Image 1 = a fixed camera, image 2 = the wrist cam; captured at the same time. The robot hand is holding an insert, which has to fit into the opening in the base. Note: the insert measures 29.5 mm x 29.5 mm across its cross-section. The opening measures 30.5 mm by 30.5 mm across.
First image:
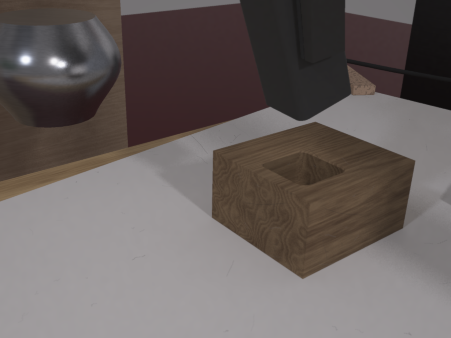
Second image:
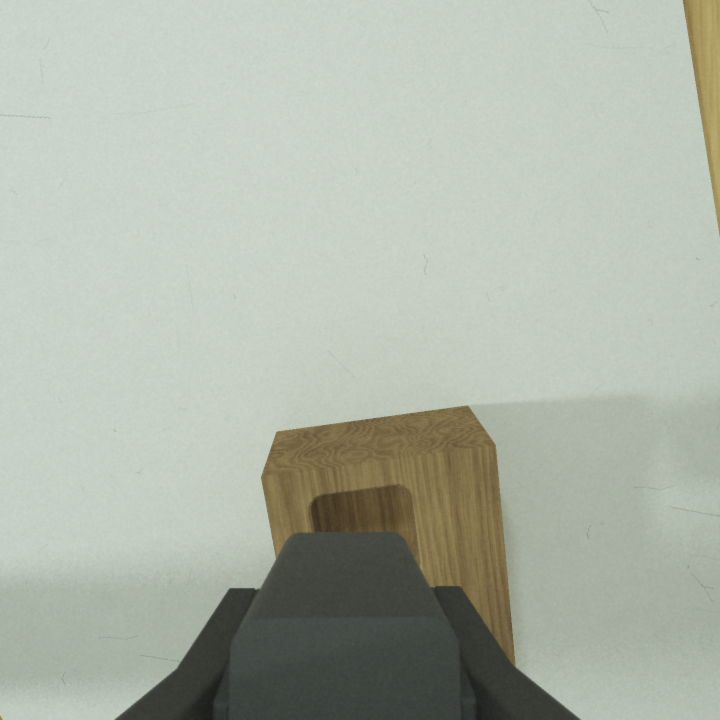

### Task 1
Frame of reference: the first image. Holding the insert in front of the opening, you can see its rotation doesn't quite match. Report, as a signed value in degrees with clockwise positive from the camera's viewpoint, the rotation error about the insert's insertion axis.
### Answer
+8 degrees
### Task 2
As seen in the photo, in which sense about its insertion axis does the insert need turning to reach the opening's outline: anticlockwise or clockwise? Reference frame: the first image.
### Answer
anticlockwise
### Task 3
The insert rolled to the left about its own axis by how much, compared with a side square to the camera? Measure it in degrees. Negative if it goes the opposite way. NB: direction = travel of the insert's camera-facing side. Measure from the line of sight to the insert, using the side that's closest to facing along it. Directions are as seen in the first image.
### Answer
-33
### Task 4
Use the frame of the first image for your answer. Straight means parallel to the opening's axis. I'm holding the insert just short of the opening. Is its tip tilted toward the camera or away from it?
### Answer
Away from the camera.
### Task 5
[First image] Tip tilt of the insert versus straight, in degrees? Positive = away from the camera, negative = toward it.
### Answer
+13°
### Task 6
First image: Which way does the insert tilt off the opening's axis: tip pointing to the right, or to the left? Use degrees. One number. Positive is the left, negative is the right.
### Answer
-15
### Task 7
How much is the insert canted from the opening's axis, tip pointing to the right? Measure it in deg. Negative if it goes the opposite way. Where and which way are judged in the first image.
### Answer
15
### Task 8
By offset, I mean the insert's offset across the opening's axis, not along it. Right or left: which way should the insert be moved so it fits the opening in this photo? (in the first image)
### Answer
right
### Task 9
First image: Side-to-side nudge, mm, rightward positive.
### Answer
0.8 mm
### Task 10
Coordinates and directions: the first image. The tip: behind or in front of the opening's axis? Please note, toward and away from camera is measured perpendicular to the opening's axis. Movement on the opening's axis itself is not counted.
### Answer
In front
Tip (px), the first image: [307, 97]
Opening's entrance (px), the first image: [302, 166]
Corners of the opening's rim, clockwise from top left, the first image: [258, 163], [302, 149], [347, 169], [303, 186]
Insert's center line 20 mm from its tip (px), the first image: [299, 57]
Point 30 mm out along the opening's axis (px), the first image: [308, 108]
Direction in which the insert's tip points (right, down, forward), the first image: [0.26, 0.79, 0.55]
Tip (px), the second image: [345, 596]
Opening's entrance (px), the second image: [366, 537]
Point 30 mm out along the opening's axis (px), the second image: [370, 599]
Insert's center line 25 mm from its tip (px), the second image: [345, 632]
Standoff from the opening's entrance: 37.8 mm
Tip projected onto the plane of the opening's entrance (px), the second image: [345, 519]
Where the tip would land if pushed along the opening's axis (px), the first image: [300, 174]
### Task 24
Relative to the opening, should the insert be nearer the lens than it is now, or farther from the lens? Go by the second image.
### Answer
Farther
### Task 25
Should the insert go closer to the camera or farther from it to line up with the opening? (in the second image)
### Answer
Farther
